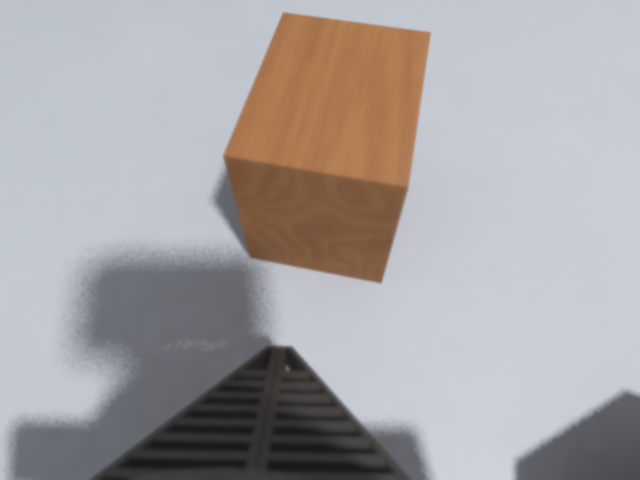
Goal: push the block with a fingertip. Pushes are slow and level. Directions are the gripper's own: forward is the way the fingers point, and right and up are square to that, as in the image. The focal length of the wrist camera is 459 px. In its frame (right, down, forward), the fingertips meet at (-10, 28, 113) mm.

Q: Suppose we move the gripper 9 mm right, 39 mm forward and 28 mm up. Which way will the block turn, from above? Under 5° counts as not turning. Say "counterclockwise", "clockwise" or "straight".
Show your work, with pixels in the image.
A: The push goes from (279, 355) to (320, 197).
In the image, it goes mostly up.
The center of mass is at (334, 153). Projected to the push's height, it's at (334, 148).
The push's line passes through the center of mass.
Pushing up, through the center of mass, slides it with almost no turn.
Answer: straight
